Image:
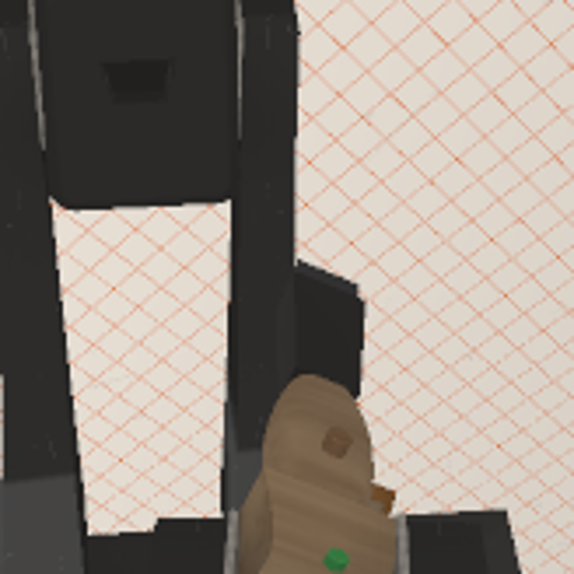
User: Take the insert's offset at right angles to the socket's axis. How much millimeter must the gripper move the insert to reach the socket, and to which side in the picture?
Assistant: 12.7 mm to the left
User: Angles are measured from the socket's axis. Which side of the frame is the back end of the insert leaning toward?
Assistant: Left
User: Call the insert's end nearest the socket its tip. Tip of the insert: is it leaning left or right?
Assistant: Right.
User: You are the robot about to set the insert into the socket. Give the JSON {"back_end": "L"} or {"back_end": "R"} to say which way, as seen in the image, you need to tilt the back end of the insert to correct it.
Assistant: {"back_end": "R"}
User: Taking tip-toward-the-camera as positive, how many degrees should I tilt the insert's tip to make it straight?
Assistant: -5 degrees
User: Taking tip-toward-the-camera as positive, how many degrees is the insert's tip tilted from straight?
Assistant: 5 degrees
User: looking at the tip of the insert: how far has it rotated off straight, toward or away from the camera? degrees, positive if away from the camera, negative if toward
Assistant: -5°
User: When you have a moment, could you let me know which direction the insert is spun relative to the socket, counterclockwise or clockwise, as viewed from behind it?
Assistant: Clockwise
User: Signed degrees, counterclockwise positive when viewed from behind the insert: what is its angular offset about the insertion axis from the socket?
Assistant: -25
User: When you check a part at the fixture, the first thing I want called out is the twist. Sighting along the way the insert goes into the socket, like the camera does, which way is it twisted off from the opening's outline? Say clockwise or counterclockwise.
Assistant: clockwise
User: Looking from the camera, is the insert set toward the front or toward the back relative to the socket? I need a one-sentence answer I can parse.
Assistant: It is set toward the back.
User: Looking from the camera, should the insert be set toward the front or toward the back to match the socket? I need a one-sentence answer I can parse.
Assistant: It should be set toward the front.
